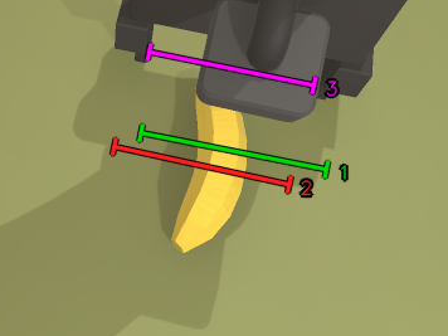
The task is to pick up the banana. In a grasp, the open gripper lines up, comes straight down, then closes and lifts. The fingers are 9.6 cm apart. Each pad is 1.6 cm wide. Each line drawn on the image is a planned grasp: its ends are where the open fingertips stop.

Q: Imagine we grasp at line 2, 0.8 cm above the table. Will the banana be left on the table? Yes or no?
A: No
